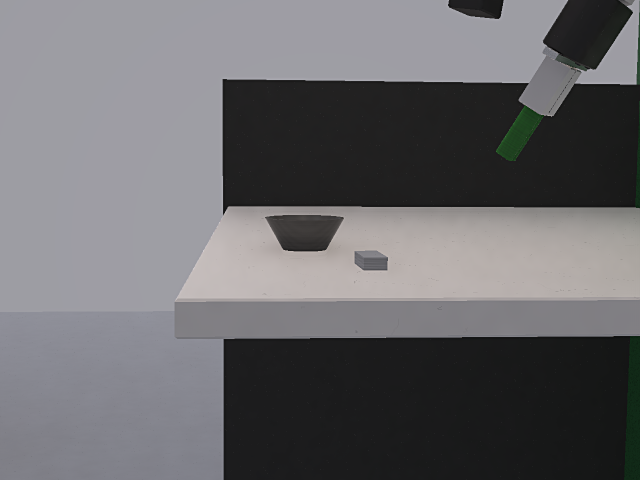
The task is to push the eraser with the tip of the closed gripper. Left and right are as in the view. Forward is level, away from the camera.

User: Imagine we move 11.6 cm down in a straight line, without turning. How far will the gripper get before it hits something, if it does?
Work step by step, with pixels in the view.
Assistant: Path of the gripper's tip: (505, 156) to (501, 285)
Height above the table: 10.5 cm to -1.1 cm
After 10.1 cm, a finger hits the table at (507, 274).
Answer: About 10.1 cm
